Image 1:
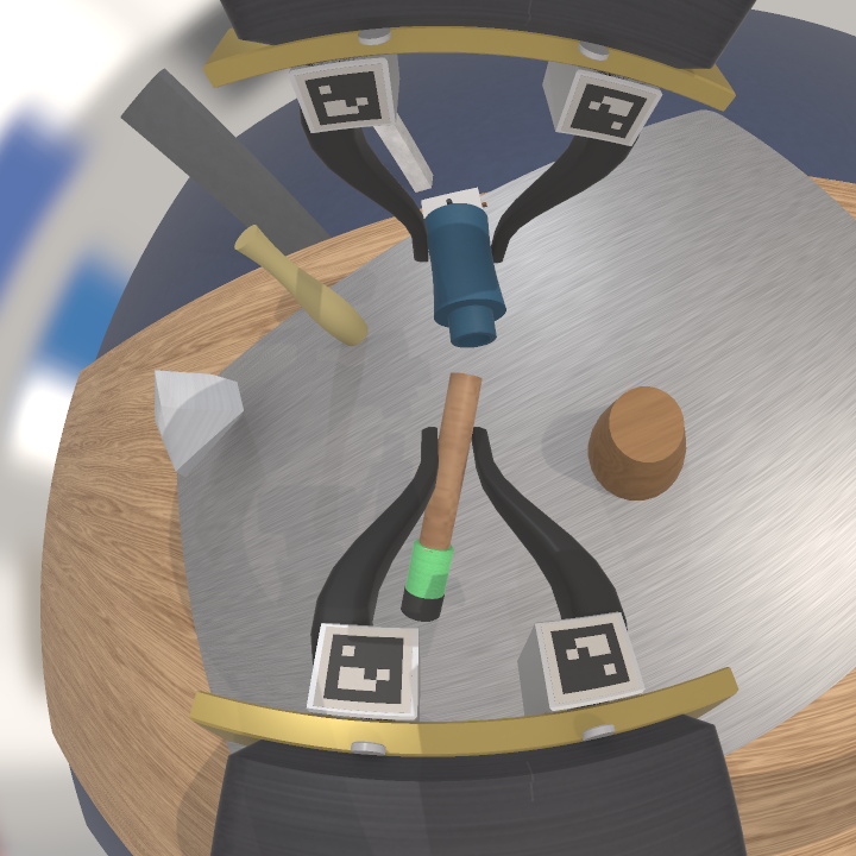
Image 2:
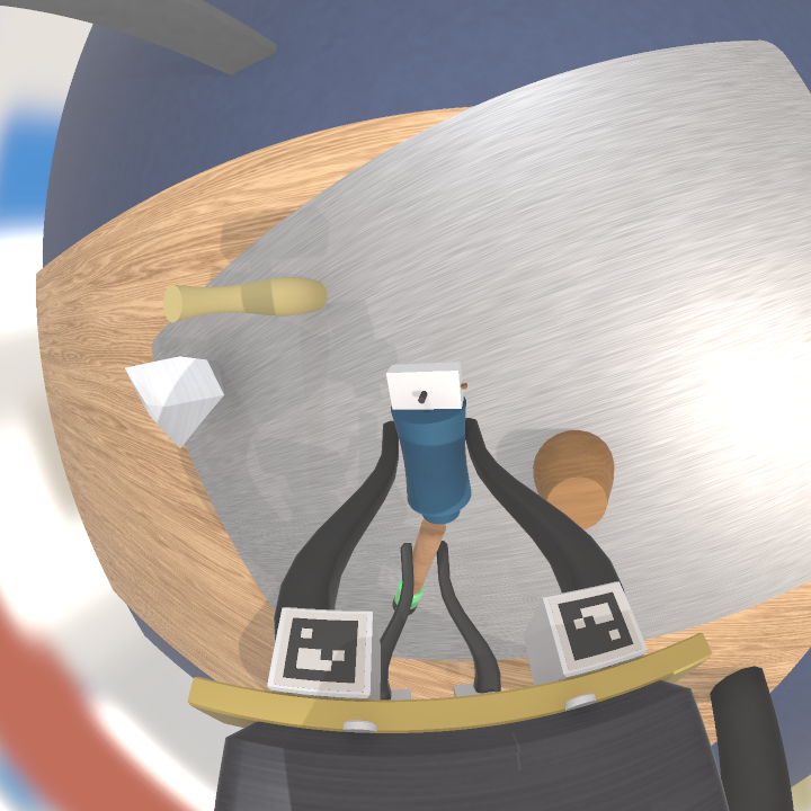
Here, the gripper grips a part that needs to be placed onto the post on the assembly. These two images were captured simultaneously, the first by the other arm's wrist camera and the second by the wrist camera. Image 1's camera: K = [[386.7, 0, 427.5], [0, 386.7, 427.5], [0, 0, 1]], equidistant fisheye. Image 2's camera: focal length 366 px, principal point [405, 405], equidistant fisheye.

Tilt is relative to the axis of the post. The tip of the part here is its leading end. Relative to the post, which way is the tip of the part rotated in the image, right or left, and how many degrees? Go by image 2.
Right, 18 degrees

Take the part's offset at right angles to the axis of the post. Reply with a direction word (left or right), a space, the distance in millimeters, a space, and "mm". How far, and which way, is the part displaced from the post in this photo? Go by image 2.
right 0.8 mm

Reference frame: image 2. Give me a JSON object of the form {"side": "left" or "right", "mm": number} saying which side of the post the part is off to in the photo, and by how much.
{"side": "right", "mm": 0.8}

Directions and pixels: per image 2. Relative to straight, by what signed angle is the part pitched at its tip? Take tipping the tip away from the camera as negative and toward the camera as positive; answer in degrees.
+2°

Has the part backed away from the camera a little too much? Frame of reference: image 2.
No
